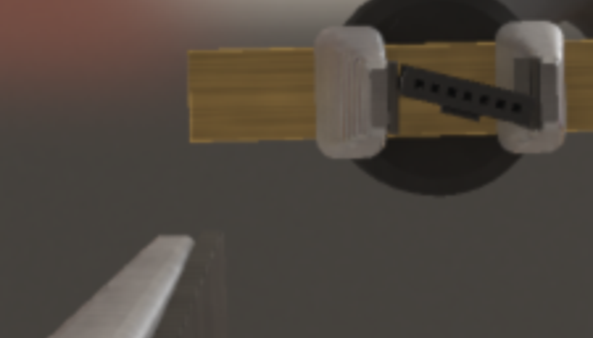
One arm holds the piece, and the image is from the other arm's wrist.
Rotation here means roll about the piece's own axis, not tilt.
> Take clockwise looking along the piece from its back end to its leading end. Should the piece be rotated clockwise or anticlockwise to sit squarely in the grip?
clockwise
